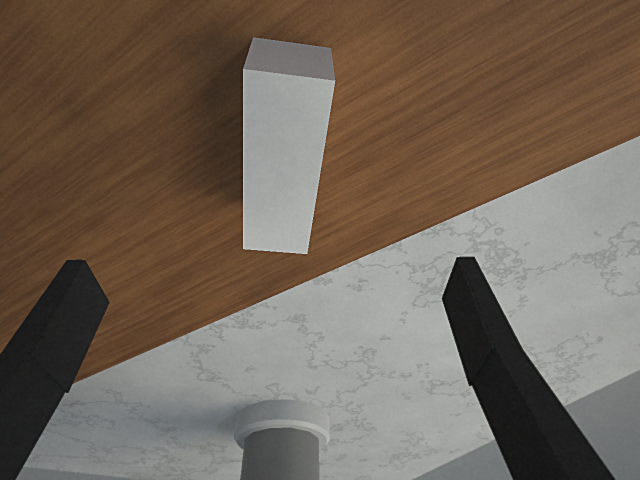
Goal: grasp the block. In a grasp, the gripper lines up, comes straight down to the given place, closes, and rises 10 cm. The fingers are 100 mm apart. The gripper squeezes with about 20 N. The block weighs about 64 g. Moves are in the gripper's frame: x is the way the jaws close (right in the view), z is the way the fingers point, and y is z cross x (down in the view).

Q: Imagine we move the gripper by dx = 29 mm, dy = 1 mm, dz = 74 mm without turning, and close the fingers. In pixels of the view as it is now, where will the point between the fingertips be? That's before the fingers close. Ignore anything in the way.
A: (352, 148)

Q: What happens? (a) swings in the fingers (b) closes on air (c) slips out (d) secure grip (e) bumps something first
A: d

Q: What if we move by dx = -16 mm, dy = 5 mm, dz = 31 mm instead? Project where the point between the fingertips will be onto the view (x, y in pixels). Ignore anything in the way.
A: (236, 223)

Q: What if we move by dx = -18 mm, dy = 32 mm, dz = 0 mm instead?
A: (227, 342)

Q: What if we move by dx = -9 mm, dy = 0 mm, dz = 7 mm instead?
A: (245, 261)

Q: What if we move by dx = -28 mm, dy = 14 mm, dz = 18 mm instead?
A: (198, 266)
